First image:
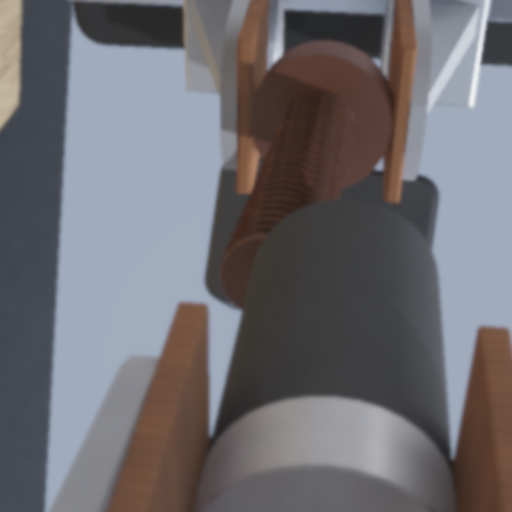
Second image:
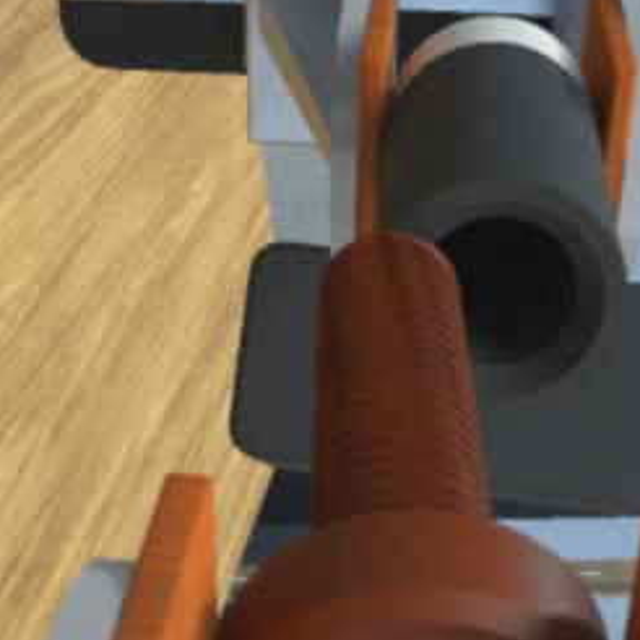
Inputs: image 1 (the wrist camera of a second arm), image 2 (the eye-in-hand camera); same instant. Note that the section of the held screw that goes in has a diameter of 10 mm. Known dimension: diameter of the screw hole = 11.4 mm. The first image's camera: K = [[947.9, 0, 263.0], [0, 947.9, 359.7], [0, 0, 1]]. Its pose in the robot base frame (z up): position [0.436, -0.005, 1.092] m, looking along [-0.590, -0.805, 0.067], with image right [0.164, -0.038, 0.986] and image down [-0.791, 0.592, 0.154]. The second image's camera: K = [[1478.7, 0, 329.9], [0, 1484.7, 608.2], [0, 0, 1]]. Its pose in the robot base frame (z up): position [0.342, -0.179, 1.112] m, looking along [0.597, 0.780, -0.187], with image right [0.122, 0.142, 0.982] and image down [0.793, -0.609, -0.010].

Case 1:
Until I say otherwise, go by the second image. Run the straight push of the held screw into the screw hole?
No. Tilt the held screw's rear end 4° left, pivoting on its tip. Shift the held screw 8 mm right and 1 mm away from the camera. Then push it straight in.
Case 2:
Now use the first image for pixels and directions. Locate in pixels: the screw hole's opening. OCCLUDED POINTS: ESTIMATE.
(344, 284)
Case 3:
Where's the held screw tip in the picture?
(266, 280)
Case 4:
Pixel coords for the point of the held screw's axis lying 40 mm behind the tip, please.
(319, 127)
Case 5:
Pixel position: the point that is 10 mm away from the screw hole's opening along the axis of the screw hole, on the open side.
(348, 235)
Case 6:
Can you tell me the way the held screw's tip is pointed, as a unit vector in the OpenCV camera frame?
[-0.18, 0.57, -0.80]
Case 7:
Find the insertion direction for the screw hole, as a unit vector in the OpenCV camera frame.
[-0.11, 0.58, -0.81]
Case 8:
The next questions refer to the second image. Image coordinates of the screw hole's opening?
(496, 304)
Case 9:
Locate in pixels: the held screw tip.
(387, 294)
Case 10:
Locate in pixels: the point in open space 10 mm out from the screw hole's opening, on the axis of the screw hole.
(499, 373)
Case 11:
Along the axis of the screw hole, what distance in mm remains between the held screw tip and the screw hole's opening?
0 mm
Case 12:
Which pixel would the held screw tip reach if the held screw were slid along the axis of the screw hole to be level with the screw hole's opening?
(387, 291)
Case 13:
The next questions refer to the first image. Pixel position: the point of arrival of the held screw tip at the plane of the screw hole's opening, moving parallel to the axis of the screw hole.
(266, 282)
